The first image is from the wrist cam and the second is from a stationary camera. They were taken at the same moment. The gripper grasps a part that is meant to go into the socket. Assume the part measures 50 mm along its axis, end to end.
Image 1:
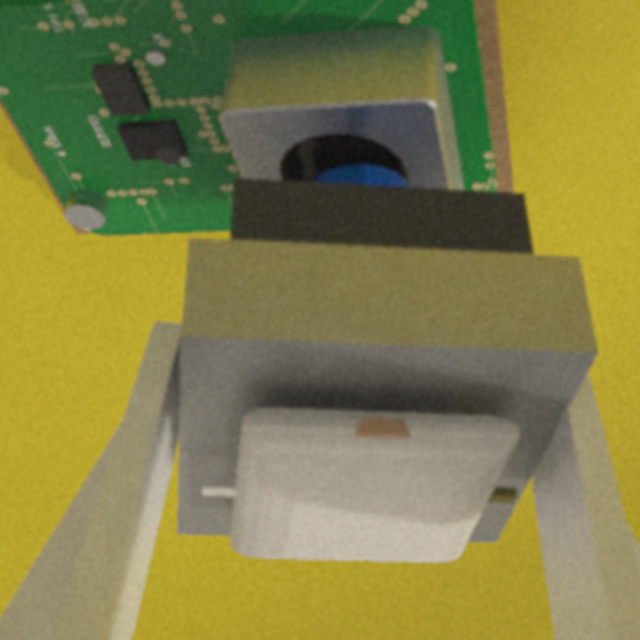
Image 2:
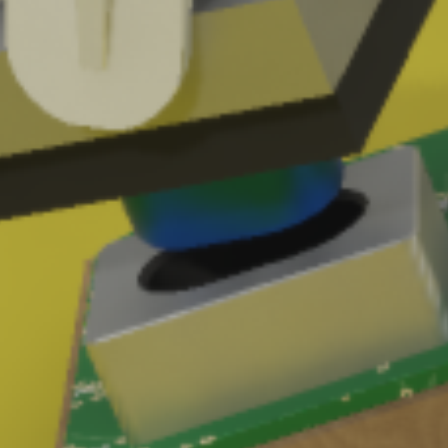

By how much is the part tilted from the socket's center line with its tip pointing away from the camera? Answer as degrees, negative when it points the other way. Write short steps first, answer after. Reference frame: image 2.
Tip at x=242, y=206
10 mm back along its center line: x=214, y=140
If it were straight, that would be at x=214, y=137
The difference has a component of 2.5 px nearer to the camera
At about 2.53 px/mm, that's 2.5 / 2.53 = 1.0 mm
Its tail end leans asin(1.0 / 10) = 6° that way, so its tip points further from the camera
Answer: 6

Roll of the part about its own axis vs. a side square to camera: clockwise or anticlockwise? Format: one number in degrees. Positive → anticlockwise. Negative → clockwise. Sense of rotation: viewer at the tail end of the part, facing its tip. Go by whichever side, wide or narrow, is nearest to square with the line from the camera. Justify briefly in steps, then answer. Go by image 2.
Across its tip, its midline runs from x=146, y=223 to x=339, y=188
Square to the camera, that would run from x=142, y=246 to x=341, y=165
So it's rolled about 26° clockwise
Answer: -26

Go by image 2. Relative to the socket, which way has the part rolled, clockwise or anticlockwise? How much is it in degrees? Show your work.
Across its tip, its midline runs from x=146, y=223 to x=339, y=188
Matched to the socket, that would run from x=141, y=238 to x=343, y=173
So it's rolled about 16° clockwise
Answer: 16° clockwise

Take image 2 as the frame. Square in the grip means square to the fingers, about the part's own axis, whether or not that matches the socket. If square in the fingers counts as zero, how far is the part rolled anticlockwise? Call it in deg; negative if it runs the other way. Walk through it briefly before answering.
Across its tip, its midline runs from x=146, y=223 to x=339, y=188
Square in the fingers, that would run from x=145, y=225 to x=340, y=186
So it's rolled about 2° clockwise
Answer: -2

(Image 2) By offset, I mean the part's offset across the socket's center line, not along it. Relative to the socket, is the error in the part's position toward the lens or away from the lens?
Toward the lens

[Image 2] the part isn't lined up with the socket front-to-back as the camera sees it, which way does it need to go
back, away from the camera

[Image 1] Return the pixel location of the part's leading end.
x=353, y=218

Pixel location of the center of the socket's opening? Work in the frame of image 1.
x=348, y=194

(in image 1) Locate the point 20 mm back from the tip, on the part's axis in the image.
x=357, y=328

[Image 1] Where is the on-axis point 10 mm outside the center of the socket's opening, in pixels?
x=344, y=245

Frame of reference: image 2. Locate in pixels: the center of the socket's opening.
x=253, y=240

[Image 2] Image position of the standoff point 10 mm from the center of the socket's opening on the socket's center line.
x=225, y=172

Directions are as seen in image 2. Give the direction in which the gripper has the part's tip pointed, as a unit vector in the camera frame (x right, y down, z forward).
[0.25, 0.83, 0.49]

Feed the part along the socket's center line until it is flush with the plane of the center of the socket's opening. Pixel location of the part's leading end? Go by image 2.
x=257, y=242

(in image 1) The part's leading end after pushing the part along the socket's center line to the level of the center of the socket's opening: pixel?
x=355, y=191

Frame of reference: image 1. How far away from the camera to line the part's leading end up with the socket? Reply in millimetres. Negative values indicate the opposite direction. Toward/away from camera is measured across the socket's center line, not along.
0.9

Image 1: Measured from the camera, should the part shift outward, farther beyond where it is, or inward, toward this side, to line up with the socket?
Outward
